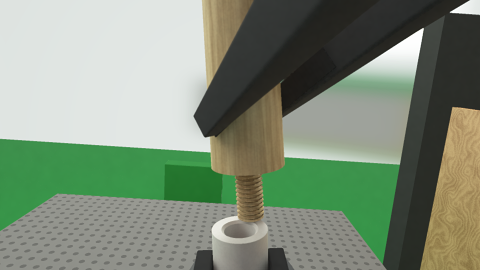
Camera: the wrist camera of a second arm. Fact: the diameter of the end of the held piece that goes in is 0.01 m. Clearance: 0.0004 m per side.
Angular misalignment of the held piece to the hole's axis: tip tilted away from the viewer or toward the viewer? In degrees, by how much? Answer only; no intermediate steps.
toward, 1°
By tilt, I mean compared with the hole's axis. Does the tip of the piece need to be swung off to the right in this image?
No.
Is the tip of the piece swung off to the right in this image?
Yes.
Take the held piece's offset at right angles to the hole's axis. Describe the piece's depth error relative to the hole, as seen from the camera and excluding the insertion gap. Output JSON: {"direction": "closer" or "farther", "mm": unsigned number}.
{"direction": "farther", "mm": 8.1}
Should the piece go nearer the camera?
Yes
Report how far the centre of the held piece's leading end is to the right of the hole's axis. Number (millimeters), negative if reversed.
4.0
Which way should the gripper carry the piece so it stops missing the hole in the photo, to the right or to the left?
It should carry it to the left.
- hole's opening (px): [239, 228]
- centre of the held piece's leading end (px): [250, 216]
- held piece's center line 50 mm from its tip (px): [243, 77]
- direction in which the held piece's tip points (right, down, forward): [0.06, 0.98, 0.17]
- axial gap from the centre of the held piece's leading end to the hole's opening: 0.3 mm
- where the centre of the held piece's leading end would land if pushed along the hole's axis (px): [250, 217]
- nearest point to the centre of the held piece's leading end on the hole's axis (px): [239, 227]
